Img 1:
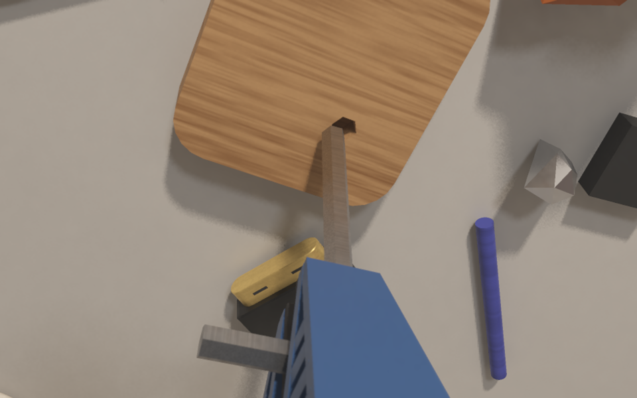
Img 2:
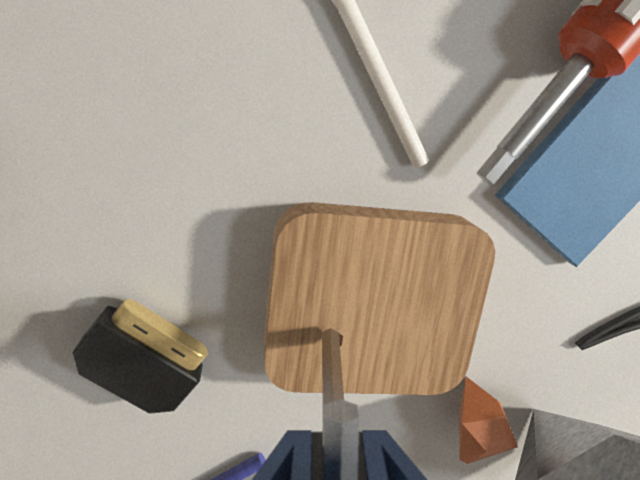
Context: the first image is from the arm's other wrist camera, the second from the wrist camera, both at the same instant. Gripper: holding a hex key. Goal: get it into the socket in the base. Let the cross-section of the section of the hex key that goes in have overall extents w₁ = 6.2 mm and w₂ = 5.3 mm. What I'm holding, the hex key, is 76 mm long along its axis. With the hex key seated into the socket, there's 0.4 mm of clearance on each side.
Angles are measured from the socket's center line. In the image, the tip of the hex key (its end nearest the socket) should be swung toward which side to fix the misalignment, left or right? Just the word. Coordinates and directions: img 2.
left
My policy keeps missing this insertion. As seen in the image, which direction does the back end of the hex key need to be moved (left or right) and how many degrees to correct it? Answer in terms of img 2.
Right, 7 degrees
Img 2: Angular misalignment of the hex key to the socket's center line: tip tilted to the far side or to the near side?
Far side
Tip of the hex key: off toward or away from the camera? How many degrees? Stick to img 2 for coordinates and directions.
Away, 4°
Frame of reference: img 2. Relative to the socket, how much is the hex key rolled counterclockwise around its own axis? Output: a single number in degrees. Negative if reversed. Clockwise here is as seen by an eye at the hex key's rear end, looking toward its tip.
7
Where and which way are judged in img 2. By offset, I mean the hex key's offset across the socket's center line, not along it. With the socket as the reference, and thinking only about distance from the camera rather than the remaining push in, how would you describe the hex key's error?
Closer to the camera than the target
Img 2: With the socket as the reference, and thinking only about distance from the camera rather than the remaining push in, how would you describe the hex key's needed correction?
Further from the camera
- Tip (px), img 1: (333, 134)
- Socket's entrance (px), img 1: (344, 128)
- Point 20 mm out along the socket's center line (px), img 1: (353, 167)
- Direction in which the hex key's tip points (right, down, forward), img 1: [-0.01, -0.64, 0.77]
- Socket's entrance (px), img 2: (333, 340)
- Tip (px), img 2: (330, 336)
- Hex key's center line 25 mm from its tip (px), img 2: (332, 380)
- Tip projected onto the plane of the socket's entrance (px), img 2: (329, 333)
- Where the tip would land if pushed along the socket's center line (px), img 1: (332, 130)
